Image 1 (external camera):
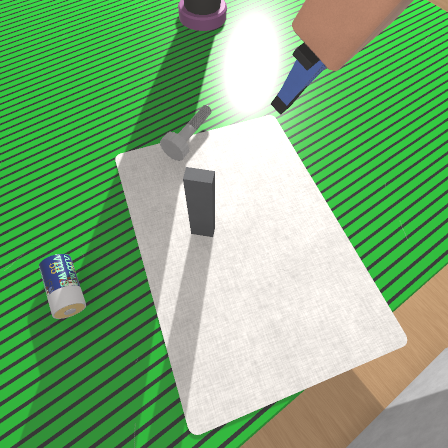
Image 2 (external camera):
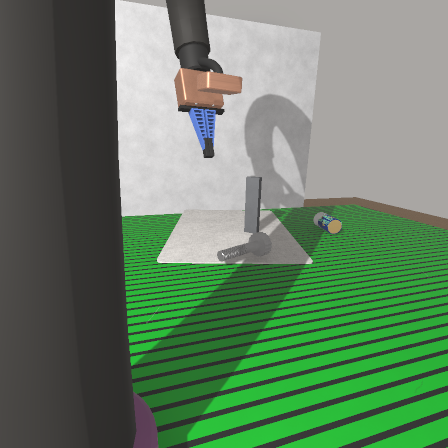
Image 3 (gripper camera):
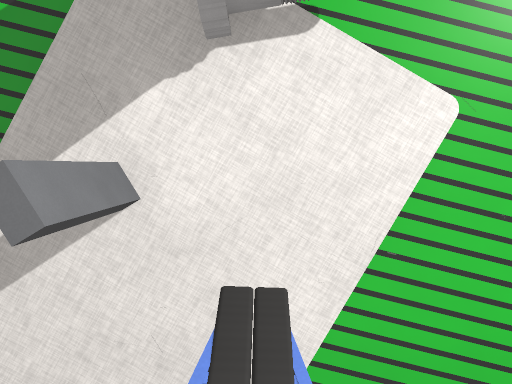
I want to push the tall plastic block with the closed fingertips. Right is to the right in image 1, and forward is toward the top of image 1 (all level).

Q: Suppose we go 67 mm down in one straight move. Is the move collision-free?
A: Yes.
